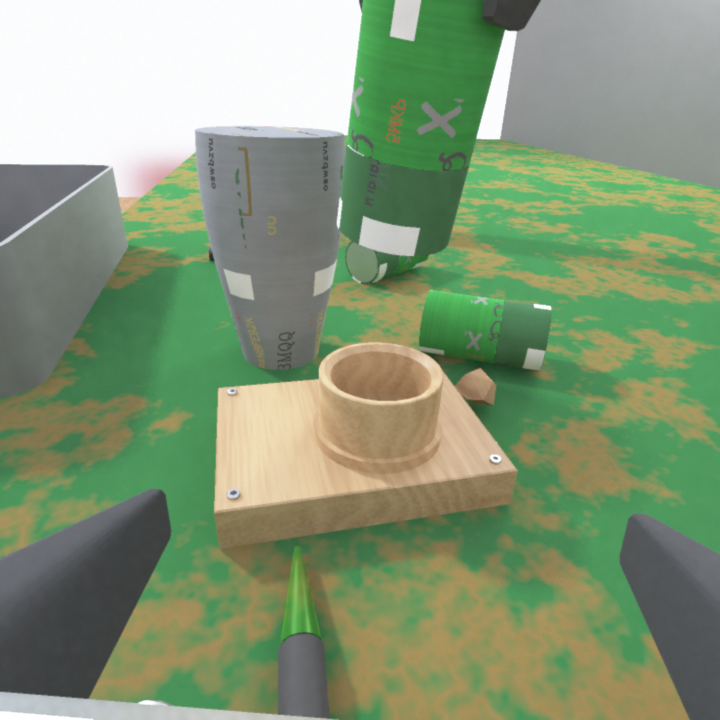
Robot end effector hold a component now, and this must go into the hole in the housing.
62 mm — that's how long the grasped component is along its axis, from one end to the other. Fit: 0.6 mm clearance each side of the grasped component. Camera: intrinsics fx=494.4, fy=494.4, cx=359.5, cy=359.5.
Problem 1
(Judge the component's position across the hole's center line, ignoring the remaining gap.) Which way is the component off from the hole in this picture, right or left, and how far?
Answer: Right, 0.8 mm

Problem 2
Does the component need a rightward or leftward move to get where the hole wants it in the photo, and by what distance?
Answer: Leftward, 0.8 mm

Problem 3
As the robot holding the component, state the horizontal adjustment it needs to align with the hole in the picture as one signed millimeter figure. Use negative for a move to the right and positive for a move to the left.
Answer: +0.8 mm

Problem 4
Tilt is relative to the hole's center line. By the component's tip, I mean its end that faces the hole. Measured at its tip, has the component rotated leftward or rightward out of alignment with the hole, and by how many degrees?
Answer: Leftward, 7°

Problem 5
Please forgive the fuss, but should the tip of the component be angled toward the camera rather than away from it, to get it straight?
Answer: Yes

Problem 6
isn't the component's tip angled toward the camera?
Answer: no
